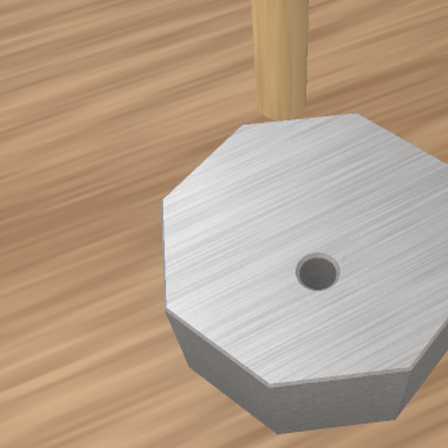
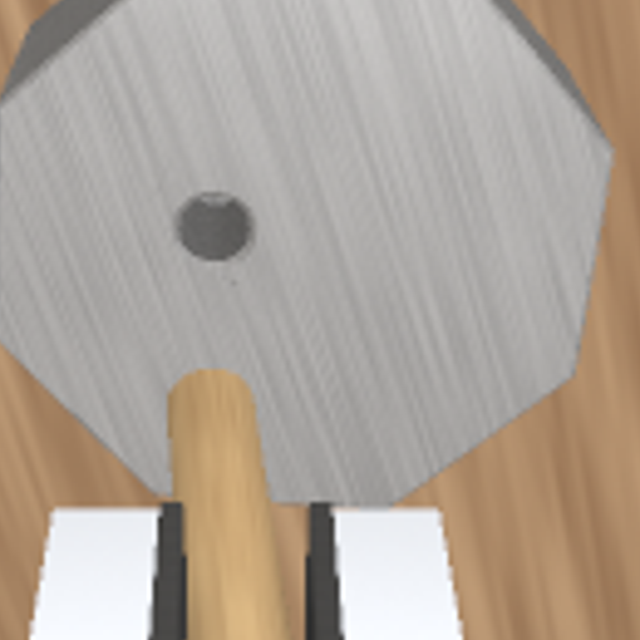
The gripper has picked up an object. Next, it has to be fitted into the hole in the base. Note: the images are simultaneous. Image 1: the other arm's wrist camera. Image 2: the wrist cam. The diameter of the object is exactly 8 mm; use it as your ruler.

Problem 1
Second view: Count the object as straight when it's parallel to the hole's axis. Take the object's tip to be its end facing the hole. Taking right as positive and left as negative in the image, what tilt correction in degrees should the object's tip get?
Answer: 4.7°
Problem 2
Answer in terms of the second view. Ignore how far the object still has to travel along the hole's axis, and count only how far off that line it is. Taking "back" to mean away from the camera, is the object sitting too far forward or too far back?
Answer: too far forward
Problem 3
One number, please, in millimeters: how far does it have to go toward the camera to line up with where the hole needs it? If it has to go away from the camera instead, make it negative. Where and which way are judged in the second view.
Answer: -5.9 mm
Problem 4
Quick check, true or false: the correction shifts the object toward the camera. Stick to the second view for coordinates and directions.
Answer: False
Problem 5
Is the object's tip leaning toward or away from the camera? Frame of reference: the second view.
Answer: It's leaning toward the camera.
